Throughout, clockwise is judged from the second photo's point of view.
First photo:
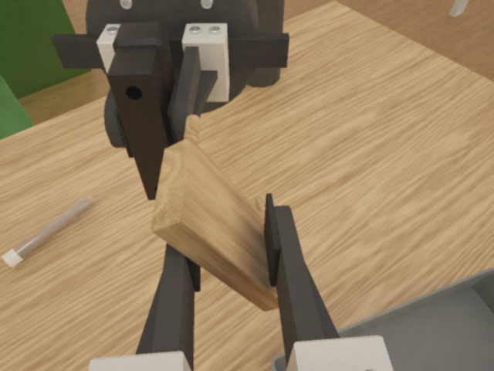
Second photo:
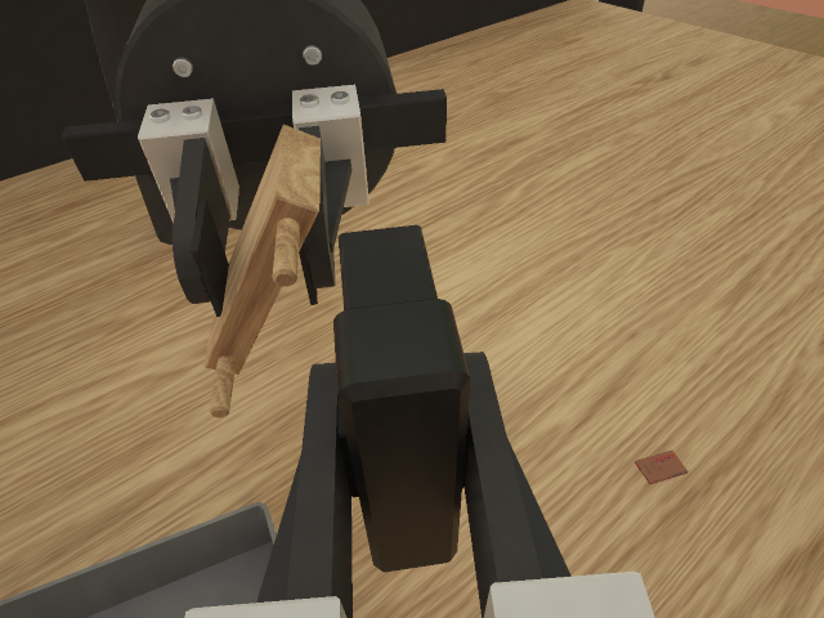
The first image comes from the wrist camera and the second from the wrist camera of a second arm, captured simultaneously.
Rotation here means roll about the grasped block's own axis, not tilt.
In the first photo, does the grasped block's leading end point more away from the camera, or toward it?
Away

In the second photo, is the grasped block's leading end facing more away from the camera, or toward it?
Toward

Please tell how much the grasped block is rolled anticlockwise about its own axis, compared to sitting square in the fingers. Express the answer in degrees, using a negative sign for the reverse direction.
-29
